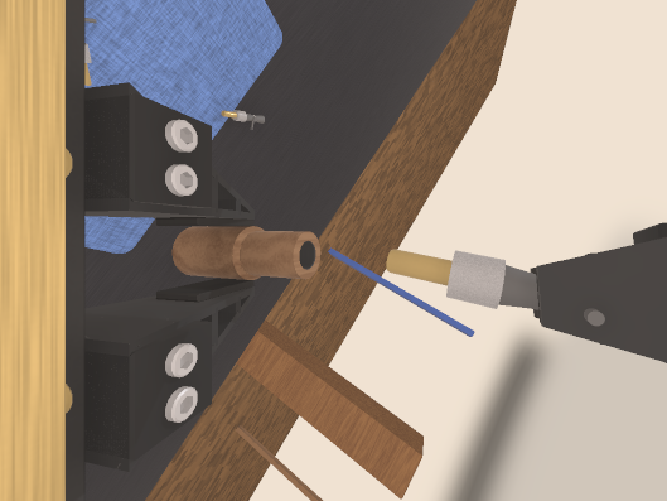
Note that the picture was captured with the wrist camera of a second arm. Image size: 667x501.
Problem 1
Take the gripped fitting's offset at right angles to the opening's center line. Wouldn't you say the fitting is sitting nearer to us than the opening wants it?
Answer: No
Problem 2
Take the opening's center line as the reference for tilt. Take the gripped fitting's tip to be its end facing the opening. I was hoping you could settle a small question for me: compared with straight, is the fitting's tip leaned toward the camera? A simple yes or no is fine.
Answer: Yes
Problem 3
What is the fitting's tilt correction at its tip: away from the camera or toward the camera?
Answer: The tip needs 4° away from the camera.
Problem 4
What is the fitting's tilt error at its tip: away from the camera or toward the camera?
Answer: The tip is off by 4° toward the camera.
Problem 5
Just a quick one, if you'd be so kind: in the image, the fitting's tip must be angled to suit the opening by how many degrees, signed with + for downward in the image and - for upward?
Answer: +10°
